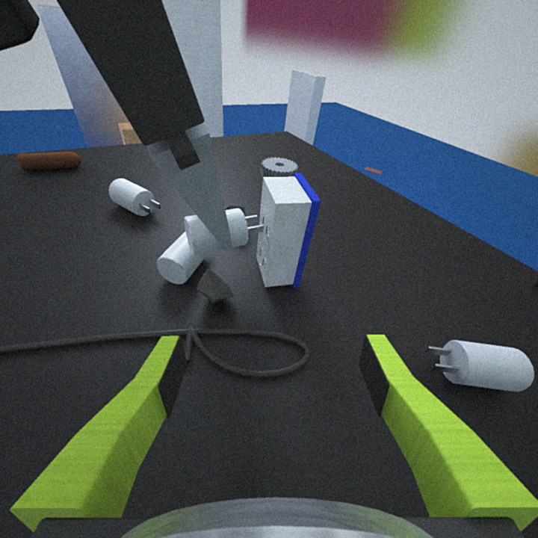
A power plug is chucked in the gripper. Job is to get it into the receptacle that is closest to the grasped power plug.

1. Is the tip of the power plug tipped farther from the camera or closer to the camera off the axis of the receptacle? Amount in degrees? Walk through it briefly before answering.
If it were straight, the power plug would be seen about 78° from end-on
It's seen about 68° from end-on
Its rear end leans 78 - 68 = 10° closer to the camera, so its tip points farther from the camera
=> Farther, 10°
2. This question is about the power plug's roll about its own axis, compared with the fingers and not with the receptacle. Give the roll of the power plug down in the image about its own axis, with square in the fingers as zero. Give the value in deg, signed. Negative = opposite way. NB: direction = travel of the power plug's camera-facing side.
-2
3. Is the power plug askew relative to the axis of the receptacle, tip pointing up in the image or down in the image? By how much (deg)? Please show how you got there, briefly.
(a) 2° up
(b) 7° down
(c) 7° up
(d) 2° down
Tip at [260, 223]
50 mm back along its center line: [197, 235]
If it were straight, that would be at [195, 226]
The difference has a component of 8.8 px down in the image
At about 1.36 px/mm, that's 8.8 / 1.36 = 6.5 mm
Its rear end leans asin(6.5 / 50) = 7° that way, so its tip points up in the image
=> c
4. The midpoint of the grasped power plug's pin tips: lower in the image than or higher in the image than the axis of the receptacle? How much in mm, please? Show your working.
Tip at [260, 223], receptacle at [264, 225]
Gap along the axis ≈ 2.7 mm
Pushed straight in, it lands at [263, 223]
Its miss has a component of 2.2 px up in the image
Scale that way ≈ 1.27 px/mm
Offset = 2.2 / 1.27 = 1.7 mm
=> Higher, 1.7 mm
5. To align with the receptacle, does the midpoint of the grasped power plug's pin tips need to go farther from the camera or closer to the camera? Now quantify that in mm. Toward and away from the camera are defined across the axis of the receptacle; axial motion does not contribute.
Unclear from this view: somewhere between 8.0 mm closer and 7.0 mm farther. I'd look again from closer, or from another side.
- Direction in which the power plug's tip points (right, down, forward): [0.90, -0.24, 0.37]
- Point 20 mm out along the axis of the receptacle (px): [239, 226]
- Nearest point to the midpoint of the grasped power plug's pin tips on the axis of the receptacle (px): [261, 225]
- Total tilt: 13°
